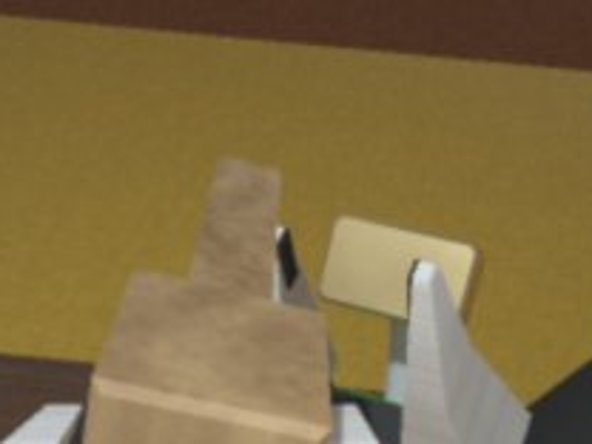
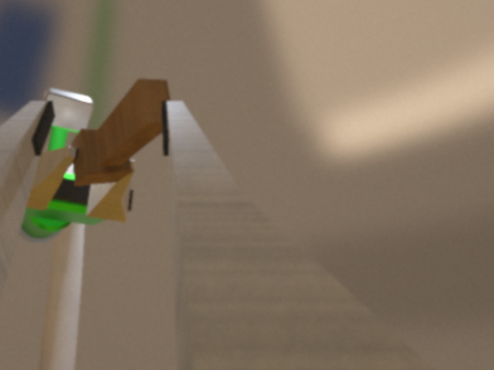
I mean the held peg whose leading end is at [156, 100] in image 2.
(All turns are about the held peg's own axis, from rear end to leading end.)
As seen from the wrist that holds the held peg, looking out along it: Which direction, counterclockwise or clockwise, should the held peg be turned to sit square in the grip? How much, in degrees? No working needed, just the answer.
counterclockwise, 15 degrees
